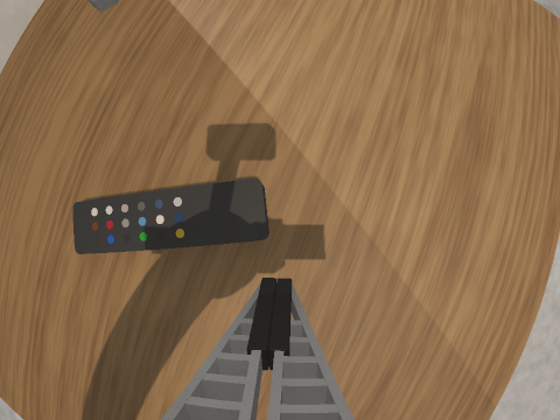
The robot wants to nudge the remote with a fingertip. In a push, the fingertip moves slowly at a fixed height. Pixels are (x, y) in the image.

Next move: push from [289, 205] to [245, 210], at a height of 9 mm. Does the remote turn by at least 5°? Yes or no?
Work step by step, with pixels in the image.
In the image, it goes mostly left.
The center of mass is at [160, 220].
The push's line passes through the center of mass.
Pushing left, through the center of mass, slides it with almost no turn.
Answer: No
